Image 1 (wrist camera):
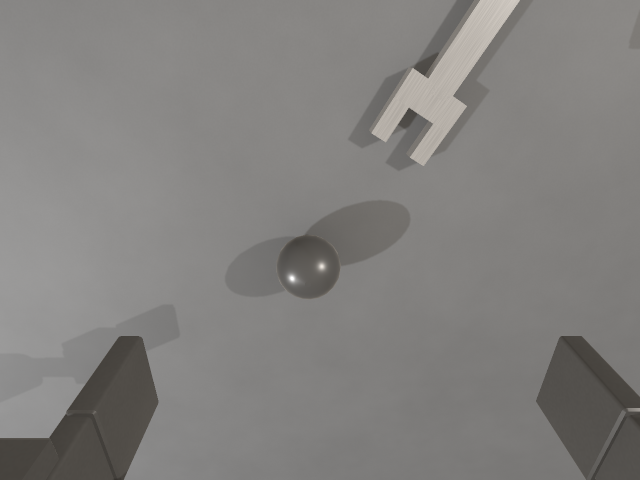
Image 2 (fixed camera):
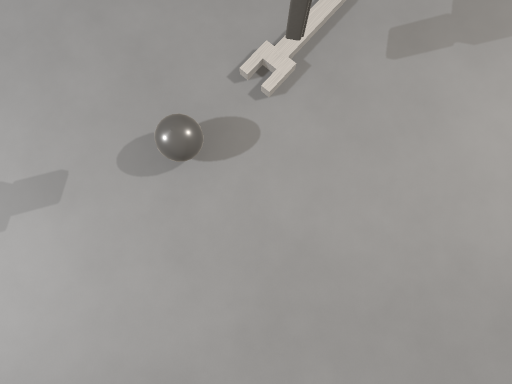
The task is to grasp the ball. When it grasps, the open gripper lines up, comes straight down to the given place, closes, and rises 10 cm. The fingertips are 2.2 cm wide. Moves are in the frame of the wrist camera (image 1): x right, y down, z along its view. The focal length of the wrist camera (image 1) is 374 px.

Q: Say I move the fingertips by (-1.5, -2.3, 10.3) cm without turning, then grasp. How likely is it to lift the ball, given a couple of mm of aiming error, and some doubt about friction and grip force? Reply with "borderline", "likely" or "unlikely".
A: likely

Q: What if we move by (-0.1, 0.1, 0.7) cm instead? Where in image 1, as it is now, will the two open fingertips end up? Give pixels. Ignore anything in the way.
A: (159, 366) and (530, 366)

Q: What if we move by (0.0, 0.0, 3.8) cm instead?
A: (196, 335) and (486, 335)
